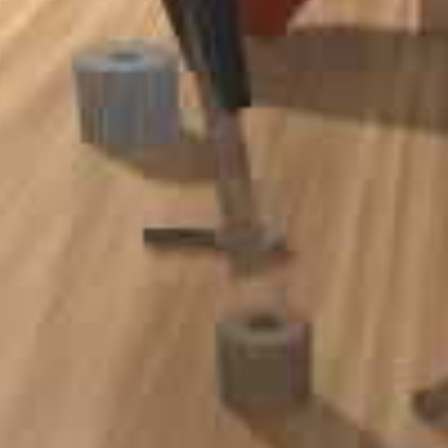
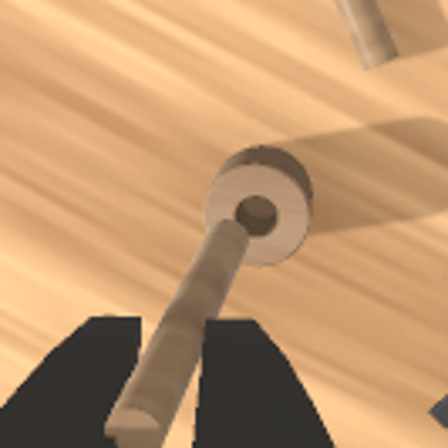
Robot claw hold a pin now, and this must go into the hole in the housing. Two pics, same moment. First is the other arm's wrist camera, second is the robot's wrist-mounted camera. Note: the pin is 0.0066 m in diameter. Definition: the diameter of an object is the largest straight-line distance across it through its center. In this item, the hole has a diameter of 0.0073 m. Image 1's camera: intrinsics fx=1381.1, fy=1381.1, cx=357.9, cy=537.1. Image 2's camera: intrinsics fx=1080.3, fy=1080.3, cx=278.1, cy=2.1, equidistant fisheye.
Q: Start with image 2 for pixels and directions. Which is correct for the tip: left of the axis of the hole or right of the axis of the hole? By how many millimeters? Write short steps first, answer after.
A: Tip at [228, 238], hole at [256, 216]
Gap along the axis ≈ 9.3 mm
Pushed straight in, it lands at [233, 222]
Its miss has a component of 19.7 px left
Scale that way ≈ 6.1 px/mm
Offset = 19.7 / 6.1 = 3.2 mm
So: 3.2 mm left

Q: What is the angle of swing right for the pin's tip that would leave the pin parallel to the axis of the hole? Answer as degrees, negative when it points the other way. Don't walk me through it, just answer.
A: -3

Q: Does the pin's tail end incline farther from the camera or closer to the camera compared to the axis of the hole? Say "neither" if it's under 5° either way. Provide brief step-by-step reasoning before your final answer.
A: Tip at [228, 238]
50 mm back along its center line: [149, 401]
If it were straight, that would be at [183, 363]
The difference has a component of 48.2 px farther from the camera
At about 7.81 px/mm, that's 48.2 / 7.81 = 6.2 mm
Its tail end leans asin(6.2 / 50) = 7° that way, so its tip points closer to the camera
So: Farther

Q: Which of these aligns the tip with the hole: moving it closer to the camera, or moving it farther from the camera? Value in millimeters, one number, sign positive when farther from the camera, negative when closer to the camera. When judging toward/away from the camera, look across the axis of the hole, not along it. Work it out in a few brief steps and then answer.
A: Image 2: tip at [228, 238], hole at [256, 216]
Image 1: tip at [248, 270], hole at [263, 323]
Let g be the gap along the axis, d the offset away from image 2's camera, and s the offset to the right in image 2
s ≈ -3.2 mm
In image 2 it looks 4.5 mm out along the axis: 0.28 g + 0.96 d + 0.03 s = 4.5
In image 1 it looks 9.7 mm out along the axis: 0.89 g - 0.02 d - 0.46 s = 9.7
Solving: g = 9.3 mm, d = 2.1 mm
So: -2.1

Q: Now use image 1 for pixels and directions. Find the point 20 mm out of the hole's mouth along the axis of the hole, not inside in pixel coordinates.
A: [259, 222]

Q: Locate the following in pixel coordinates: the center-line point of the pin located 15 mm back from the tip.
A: [235, 192]

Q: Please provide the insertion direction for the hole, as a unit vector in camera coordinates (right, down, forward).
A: [-0.01, 0.81, 0.59]

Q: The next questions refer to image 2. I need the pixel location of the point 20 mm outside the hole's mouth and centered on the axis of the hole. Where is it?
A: [246, 252]

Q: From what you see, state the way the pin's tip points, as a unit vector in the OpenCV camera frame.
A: [0.14, -0.17, 0.98]

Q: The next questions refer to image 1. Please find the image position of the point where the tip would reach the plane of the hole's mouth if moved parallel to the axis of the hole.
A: [250, 315]

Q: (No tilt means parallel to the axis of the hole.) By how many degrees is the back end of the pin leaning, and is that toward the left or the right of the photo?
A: 7°, toward the left.

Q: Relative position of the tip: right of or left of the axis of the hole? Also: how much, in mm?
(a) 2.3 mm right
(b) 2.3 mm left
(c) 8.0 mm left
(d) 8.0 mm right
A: b

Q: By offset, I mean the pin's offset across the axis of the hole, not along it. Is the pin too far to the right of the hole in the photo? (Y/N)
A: N
